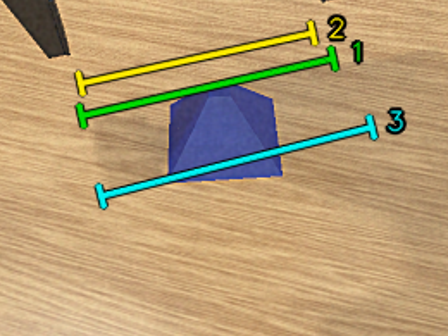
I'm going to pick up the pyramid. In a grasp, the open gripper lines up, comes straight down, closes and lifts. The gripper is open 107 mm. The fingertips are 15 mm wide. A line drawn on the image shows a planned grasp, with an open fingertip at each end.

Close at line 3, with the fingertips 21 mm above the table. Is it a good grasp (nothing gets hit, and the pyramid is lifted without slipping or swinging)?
No
